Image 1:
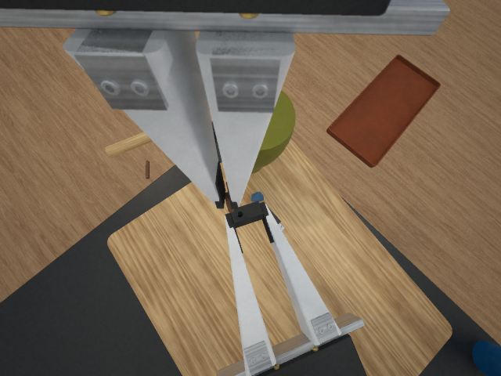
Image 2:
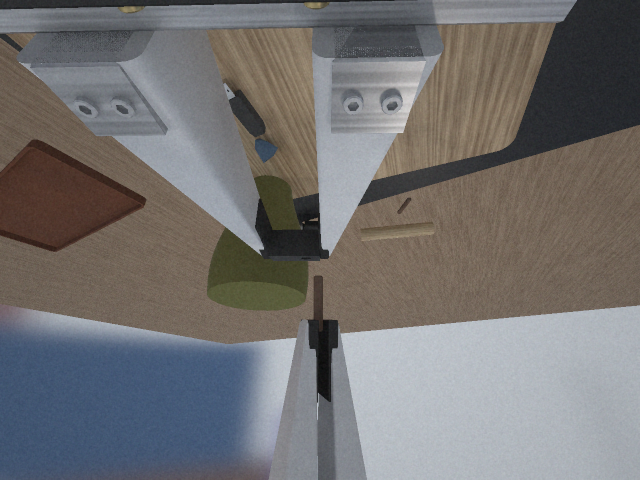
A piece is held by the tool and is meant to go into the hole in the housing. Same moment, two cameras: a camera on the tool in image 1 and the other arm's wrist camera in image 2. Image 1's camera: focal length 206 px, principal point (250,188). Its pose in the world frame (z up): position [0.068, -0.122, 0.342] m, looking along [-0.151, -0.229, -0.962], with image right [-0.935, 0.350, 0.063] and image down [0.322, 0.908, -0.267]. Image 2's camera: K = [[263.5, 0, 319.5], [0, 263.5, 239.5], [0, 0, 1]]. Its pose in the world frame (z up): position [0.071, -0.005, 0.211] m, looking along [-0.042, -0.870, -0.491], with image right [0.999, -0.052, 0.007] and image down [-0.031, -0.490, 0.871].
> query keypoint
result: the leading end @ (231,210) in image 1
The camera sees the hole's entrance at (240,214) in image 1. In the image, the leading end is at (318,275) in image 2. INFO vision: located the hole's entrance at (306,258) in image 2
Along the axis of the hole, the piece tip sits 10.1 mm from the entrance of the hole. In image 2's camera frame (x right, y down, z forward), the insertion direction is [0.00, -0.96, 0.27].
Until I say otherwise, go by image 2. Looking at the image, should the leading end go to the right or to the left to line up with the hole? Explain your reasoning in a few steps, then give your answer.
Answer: Leading end at (318,275), hole at (306,258)
Gap along the axis ≈ 10.1 mm
Pushed straight in, it lands at (318,259)
Its miss has a component of 12.4 px to the right
Scale that way ≈ 1.65 px/mm
Offset = 12.4 / 1.65 = 7.5 mm
Final answer: Left
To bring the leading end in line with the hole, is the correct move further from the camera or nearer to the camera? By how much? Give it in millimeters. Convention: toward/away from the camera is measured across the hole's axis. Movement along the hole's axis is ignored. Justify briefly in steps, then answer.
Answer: Image 2: leading end at (318,275), hole at (306,258)
Image 1: leading end at (231,210), hole at (240,214)
Let g be the gap along the axis, d the offset away from image 2's camera, and s the offset to the right in image 2
s ≈ 7.5 mm
In image 2 it looks 10.3 mm out along the axis: 0.98 g + 0.2 d = 10.3
In image 1 it looks 4.8 mm out along the axis: 0.37 g + 0.92 d - 0.14 s = 4.8
Solving: g = 10.0 mm, d = 2.3 mm
Final answer: Nearer, 2.3 mm
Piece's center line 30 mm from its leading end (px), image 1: (227,195)
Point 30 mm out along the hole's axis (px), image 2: (305,309)
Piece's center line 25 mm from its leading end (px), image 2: (318,319)
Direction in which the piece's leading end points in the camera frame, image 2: [0.00, -0.96, 0.27]
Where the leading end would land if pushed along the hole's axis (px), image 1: (231,214)
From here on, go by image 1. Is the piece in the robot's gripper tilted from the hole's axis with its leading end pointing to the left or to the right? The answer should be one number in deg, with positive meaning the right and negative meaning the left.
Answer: 0
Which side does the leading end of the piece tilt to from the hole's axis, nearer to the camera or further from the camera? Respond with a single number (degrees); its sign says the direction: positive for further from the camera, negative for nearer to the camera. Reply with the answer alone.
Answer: 0
